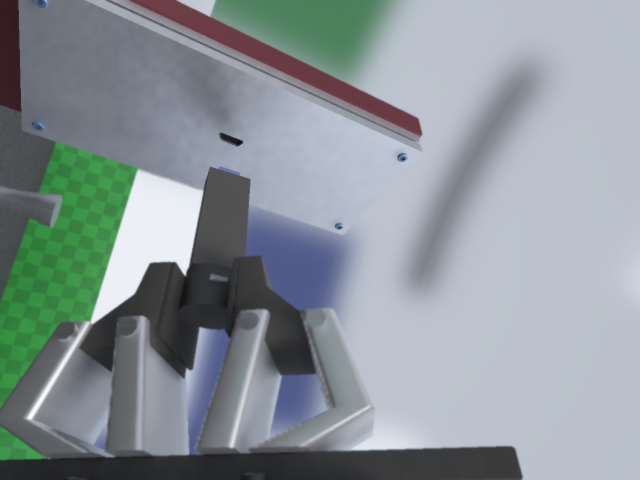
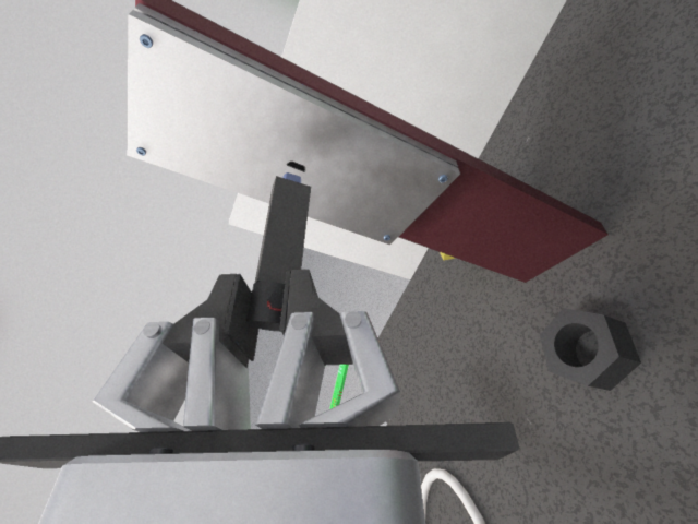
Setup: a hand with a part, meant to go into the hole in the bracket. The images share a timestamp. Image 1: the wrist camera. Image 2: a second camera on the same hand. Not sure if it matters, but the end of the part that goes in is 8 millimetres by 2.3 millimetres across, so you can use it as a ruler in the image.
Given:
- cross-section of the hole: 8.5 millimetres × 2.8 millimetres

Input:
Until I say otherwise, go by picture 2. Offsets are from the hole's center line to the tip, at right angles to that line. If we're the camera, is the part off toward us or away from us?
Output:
toward us
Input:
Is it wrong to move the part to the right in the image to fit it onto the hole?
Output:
No
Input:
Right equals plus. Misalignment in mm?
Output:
-1.1 mm
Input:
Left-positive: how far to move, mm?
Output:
-1.1 mm
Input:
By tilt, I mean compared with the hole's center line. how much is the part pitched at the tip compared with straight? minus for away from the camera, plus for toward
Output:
+10°
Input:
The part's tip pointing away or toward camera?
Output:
toward
